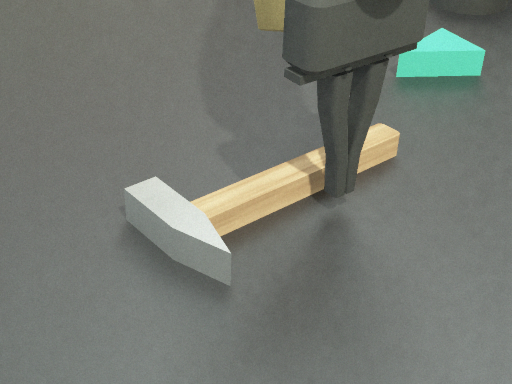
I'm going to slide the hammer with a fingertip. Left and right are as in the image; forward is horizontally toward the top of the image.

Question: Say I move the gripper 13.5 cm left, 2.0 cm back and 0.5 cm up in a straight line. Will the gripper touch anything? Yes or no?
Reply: Yes
